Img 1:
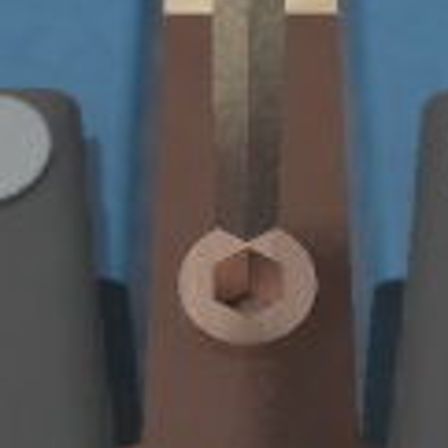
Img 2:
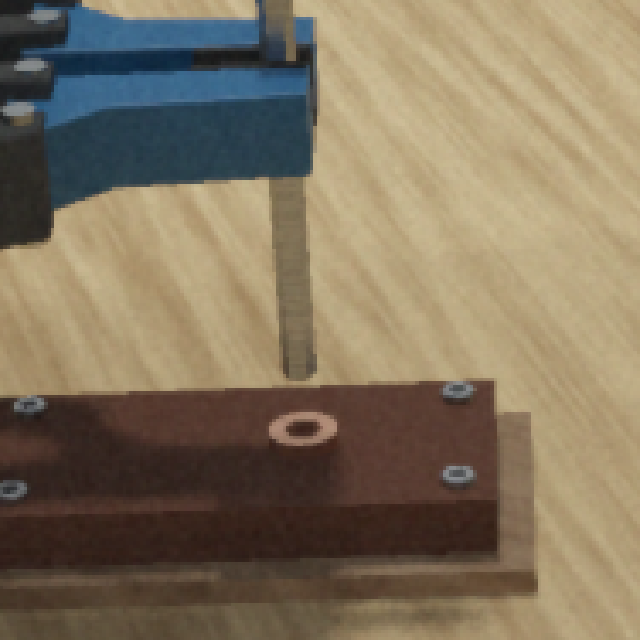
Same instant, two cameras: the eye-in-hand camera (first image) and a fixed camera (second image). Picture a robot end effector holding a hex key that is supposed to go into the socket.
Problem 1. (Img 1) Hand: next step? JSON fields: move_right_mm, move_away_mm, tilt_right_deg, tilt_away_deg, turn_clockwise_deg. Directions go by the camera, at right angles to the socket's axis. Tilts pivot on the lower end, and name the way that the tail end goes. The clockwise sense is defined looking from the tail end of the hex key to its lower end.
{"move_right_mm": 0.1, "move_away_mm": 0.0, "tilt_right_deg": 0, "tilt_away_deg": 0, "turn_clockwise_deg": 0}
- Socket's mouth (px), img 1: (247, 281)
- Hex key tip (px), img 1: (246, 213)
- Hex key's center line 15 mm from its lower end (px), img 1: (248, 82)
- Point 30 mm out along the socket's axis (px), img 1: (248, 21)
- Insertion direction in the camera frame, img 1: [0.00, 0.75, 0.66]
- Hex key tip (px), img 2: (299, 374)
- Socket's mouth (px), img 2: (303, 428)
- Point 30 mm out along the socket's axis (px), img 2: (290, 244)
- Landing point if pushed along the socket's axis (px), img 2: (303, 428)
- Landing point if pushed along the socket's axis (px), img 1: (246, 281)
